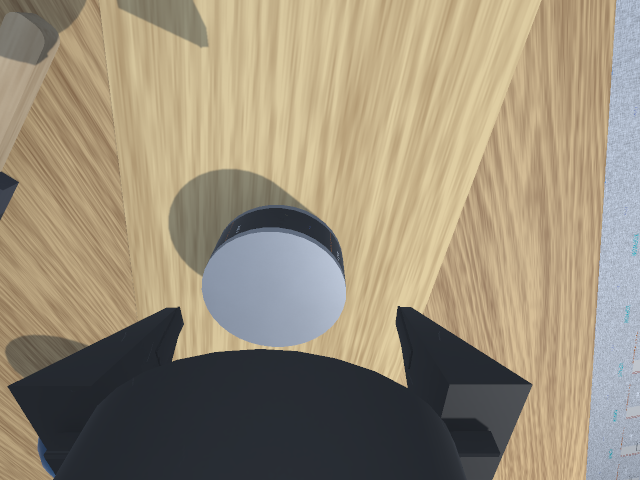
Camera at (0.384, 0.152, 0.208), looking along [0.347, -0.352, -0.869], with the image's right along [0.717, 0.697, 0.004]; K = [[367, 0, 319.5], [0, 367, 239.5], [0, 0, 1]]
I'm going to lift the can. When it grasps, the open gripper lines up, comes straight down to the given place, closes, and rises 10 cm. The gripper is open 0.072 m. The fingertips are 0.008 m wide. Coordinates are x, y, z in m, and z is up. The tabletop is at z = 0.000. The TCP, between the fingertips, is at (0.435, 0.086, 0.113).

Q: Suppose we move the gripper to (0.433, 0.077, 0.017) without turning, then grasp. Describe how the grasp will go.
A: A finger catches its edge, and pushes it aside.

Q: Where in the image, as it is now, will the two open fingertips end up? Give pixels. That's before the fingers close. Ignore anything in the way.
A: (225, 209) and (351, 209)

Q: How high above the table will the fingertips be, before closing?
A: 0.017 m

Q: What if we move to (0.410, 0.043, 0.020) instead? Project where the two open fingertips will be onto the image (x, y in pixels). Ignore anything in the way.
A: (154, 224) and (280, 224)

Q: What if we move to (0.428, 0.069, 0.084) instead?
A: (168, 281) and (341, 281)
